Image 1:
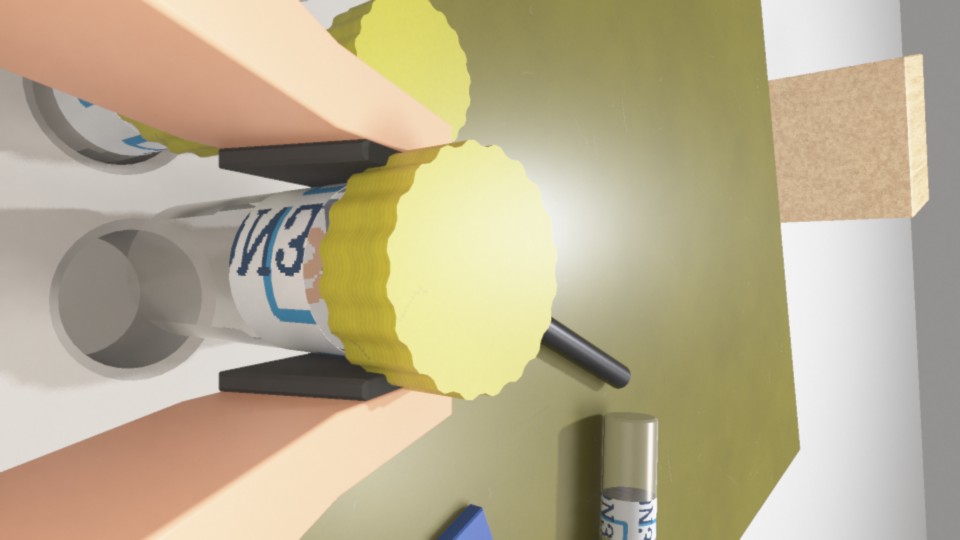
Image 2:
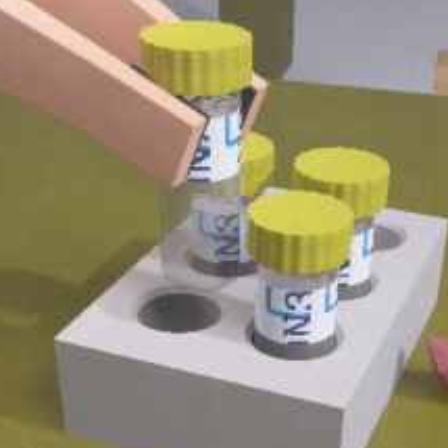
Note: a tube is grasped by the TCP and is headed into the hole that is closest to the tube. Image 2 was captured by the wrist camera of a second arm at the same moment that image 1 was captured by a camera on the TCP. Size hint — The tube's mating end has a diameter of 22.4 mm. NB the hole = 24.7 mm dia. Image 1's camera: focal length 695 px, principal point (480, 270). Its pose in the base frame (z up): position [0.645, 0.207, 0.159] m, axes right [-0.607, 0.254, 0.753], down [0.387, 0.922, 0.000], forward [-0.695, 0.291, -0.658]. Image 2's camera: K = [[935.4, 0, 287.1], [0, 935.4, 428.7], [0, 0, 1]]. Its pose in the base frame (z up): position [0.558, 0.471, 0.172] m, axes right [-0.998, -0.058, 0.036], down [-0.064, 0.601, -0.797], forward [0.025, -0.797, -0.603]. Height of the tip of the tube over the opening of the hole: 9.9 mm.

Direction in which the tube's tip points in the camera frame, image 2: [-0.04, 0.80, 0.60]
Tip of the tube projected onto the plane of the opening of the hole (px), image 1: (165, 270)
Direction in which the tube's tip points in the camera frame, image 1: [-0.75, 0.00, 0.66]
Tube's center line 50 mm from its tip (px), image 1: (385, 270)
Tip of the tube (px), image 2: (201, 274)
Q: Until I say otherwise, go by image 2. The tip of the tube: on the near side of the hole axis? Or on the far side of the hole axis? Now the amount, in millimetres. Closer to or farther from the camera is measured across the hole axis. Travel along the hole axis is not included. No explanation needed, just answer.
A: Far side, 2.0 mm
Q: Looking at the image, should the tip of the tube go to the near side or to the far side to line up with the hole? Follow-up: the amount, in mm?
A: Near side, 2.0 mm
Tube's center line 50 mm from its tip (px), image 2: (197, 100)
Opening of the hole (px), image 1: (140, 299)
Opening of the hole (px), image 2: (179, 307)
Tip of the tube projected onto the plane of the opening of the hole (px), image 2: (201, 304)
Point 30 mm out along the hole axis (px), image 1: (227, 304)
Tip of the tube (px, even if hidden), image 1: (191, 270)
